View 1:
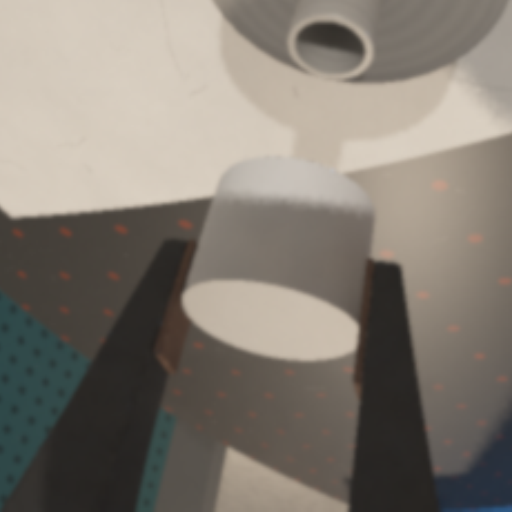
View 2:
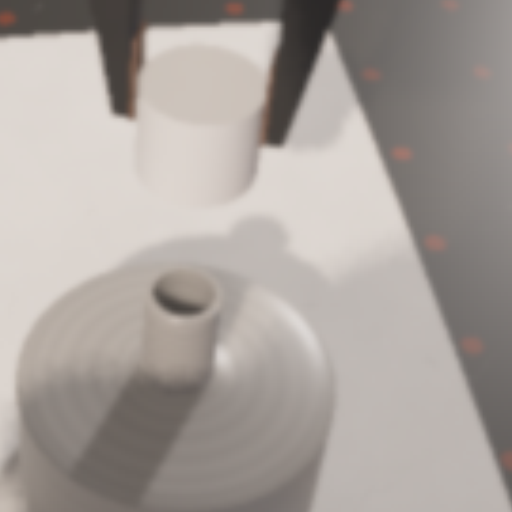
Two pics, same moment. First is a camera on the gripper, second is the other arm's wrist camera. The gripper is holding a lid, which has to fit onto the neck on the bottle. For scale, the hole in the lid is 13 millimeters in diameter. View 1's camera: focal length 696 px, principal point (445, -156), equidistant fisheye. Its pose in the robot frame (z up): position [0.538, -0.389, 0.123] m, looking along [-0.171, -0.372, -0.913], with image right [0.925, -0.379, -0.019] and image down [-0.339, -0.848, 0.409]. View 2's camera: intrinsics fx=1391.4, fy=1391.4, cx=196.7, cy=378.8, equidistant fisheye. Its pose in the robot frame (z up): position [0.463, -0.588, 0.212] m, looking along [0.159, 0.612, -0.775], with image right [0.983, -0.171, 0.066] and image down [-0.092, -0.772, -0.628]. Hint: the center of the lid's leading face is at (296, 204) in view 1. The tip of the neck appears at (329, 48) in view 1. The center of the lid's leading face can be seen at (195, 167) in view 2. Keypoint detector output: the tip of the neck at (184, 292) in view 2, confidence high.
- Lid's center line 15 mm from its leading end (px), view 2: (202, 87)
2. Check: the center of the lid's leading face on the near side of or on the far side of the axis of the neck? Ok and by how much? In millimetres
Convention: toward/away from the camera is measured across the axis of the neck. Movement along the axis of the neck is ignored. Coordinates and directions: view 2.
Near side, 0.2 mm
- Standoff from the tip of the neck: 27.2 mm
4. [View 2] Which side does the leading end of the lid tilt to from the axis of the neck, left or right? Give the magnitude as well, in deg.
0 degrees
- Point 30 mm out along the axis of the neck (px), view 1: (290, 223)
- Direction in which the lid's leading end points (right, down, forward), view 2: [-0.07, 0.62, 0.78]
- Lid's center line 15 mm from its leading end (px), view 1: (271, 319)
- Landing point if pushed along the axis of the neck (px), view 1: (330, 49)
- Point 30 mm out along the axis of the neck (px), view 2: (196, 151)
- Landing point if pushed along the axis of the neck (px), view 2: (184, 293)
